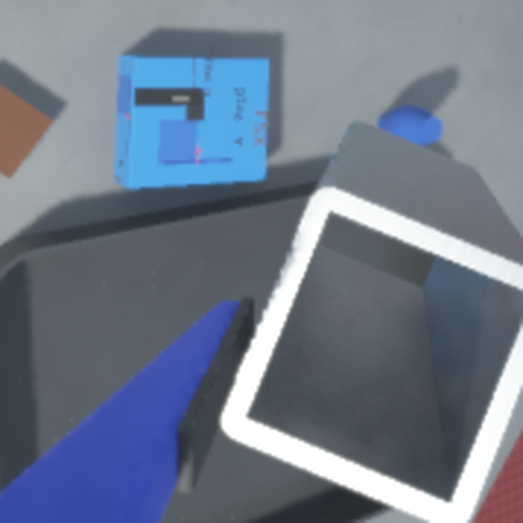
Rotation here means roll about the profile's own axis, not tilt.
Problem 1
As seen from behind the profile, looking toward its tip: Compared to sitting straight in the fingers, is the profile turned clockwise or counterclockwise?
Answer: Clockwise
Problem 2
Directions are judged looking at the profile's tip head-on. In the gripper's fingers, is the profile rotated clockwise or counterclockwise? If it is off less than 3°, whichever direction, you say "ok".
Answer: Counterclockwise
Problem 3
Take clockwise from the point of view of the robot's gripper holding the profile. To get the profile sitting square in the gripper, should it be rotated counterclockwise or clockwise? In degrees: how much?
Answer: 22° counterclockwise
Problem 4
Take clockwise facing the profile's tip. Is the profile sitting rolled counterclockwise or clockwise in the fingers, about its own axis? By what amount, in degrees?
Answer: 22° counterclockwise
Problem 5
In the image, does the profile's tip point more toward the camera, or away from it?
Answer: Away
